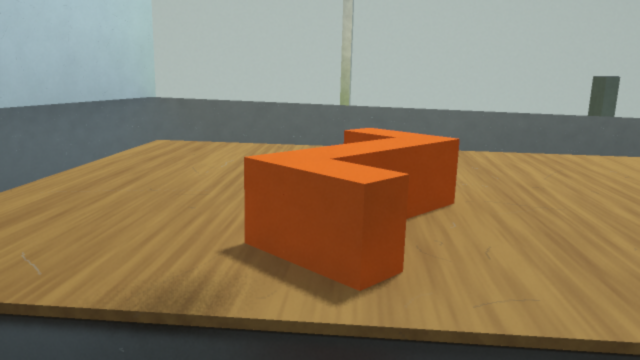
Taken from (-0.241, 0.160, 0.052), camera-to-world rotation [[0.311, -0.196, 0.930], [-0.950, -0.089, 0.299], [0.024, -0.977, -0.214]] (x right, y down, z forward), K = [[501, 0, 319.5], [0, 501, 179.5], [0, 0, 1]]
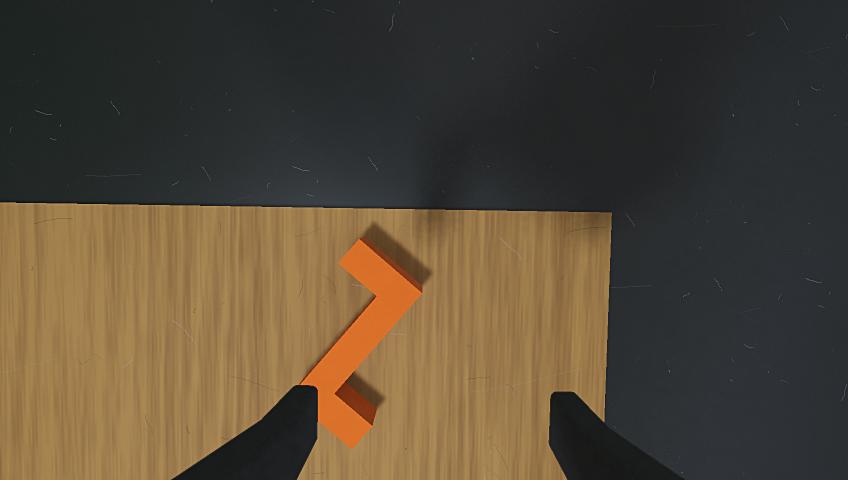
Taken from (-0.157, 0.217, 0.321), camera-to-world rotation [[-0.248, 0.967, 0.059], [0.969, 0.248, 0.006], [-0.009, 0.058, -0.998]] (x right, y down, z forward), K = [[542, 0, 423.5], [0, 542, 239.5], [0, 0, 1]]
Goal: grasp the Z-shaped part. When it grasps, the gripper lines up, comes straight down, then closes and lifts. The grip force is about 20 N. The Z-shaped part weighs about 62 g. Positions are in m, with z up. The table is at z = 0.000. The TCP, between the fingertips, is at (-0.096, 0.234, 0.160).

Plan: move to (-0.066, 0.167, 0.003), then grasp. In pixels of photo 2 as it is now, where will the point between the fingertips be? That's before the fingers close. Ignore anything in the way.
(309, 336)

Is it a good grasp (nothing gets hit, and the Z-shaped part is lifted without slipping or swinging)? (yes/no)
no

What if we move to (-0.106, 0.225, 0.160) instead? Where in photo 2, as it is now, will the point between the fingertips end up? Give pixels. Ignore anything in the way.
(410, 379)

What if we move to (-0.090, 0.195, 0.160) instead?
(303, 406)

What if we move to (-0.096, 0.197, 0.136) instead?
(328, 364)

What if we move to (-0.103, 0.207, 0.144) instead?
(358, 358)

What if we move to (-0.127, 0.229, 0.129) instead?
(440, 297)

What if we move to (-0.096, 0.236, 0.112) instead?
(437, 371)

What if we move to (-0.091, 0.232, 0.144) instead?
(421, 410)

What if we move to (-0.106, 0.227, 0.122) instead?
(419, 348)
